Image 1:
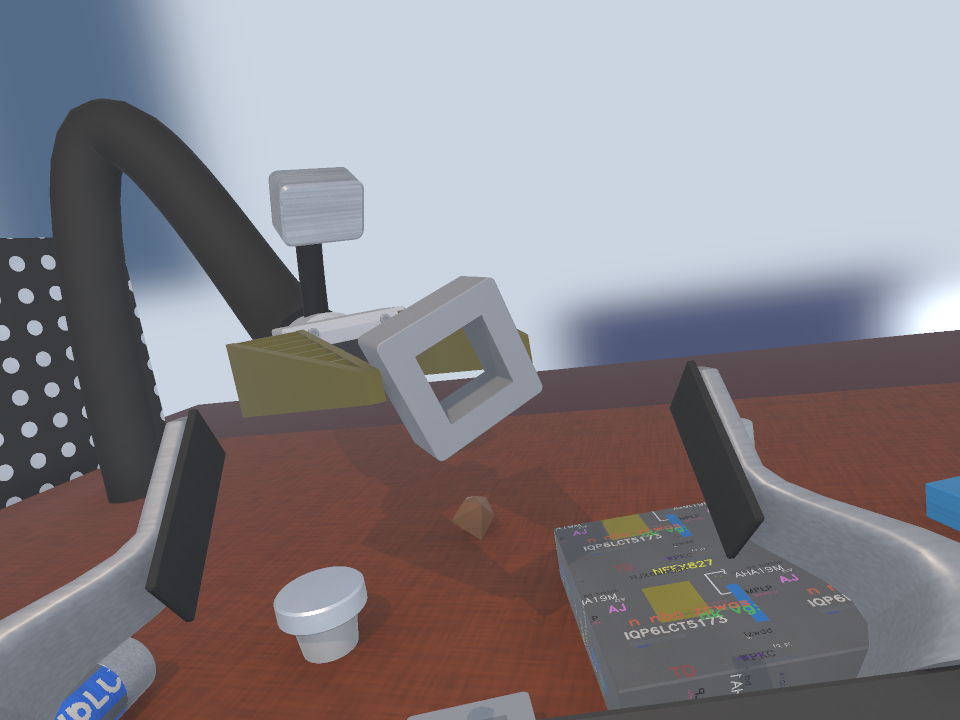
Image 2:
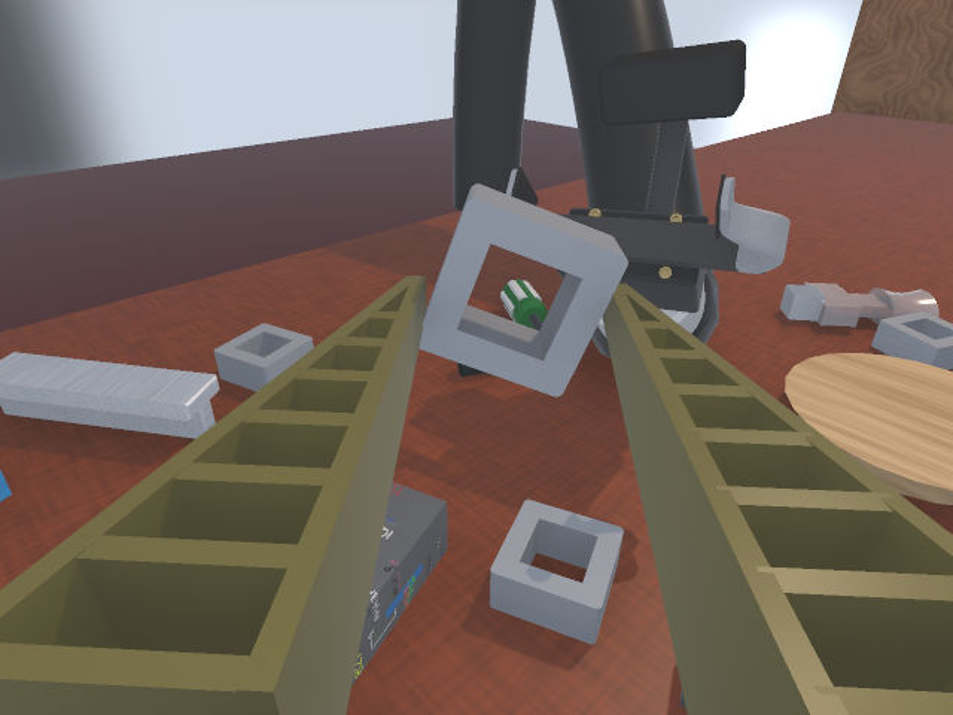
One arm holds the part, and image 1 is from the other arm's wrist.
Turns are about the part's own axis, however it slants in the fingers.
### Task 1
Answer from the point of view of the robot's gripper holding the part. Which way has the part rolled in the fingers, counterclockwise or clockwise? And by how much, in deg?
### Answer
Clockwise, 19.2 degrees
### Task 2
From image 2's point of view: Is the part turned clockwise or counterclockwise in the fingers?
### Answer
Clockwise
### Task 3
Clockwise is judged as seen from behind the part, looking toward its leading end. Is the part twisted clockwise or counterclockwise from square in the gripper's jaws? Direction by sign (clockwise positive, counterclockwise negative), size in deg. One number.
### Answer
19.2
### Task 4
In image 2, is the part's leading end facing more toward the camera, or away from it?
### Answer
Away
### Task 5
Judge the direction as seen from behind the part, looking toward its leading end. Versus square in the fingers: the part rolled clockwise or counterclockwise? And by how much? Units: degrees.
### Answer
Clockwise, 19.2 degrees
